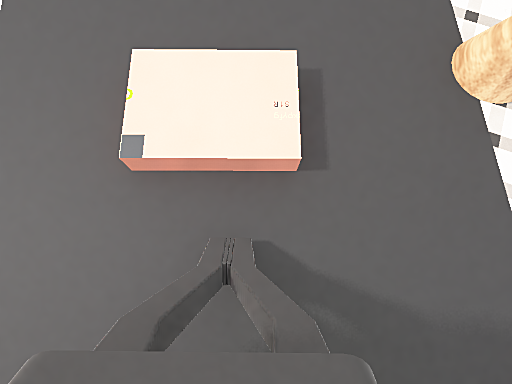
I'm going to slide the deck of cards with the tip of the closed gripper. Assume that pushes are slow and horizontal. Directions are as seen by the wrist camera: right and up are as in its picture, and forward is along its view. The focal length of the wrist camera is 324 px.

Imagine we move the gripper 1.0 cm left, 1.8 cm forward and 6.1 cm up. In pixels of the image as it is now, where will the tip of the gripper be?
[214, 125]

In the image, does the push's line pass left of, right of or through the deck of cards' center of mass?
Through it

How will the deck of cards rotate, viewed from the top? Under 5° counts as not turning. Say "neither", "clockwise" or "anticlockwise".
neither
